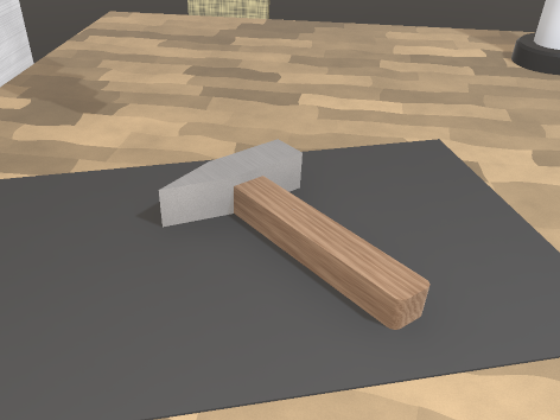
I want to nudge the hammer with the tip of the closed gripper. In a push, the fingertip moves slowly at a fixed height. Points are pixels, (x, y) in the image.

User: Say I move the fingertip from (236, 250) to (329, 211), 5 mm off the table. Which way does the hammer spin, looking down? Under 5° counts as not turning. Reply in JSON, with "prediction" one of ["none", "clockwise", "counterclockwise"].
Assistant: {"prediction": "counterclockwise"}
